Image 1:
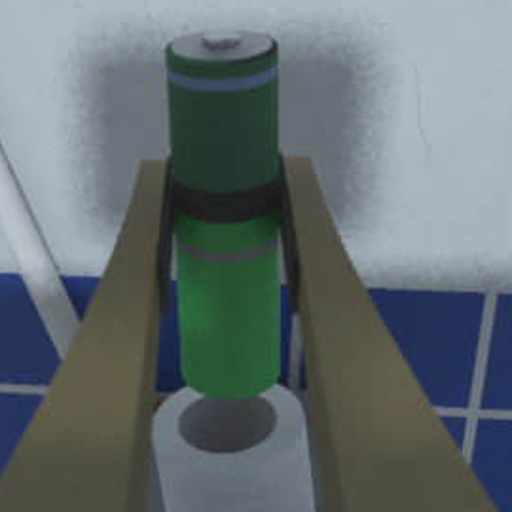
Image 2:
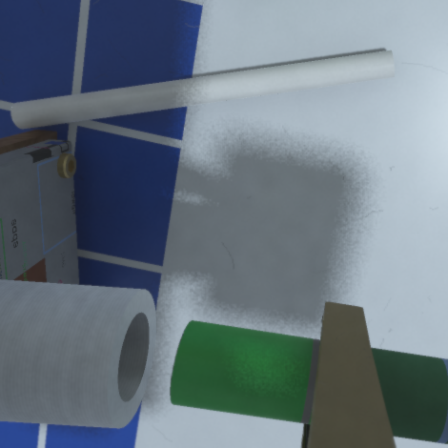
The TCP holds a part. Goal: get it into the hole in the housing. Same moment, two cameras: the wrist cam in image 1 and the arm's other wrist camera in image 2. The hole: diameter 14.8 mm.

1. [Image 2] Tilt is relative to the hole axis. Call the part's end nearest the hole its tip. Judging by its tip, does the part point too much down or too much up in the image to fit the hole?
up
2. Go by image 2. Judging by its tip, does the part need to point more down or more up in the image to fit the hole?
down
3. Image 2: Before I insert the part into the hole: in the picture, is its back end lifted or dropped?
Dropped
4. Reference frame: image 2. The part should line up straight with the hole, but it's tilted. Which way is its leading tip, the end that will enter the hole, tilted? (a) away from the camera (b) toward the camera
b
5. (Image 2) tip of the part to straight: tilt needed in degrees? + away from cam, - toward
+2.9°
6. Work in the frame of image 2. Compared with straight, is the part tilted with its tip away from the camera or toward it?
It's tilted with its tip toward the camera.
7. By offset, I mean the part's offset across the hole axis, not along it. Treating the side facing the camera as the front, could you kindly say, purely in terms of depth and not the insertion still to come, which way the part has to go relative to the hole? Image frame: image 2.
Toward the front
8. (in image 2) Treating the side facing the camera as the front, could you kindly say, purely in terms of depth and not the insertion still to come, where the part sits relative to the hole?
Behind it
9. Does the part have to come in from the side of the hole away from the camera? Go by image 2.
Yes
